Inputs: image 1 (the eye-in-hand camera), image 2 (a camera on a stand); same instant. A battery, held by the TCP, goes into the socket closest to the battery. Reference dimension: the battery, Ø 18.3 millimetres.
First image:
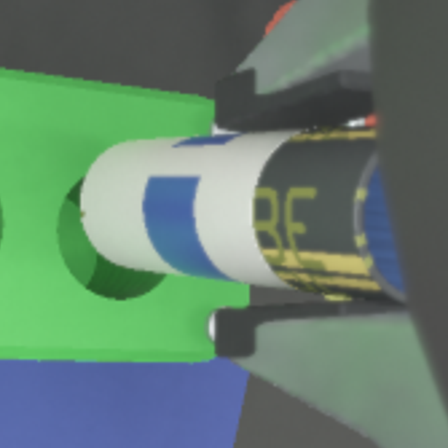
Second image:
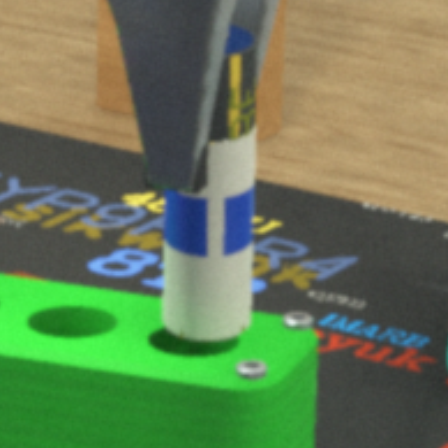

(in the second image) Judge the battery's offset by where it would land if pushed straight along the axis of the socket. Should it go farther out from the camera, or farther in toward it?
Farther in toward the camera, 3.2 mm.
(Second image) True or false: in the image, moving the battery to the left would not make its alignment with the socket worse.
True
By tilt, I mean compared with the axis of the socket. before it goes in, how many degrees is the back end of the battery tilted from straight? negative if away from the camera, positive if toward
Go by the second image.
+7°
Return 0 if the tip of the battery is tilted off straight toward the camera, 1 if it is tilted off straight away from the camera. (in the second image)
1
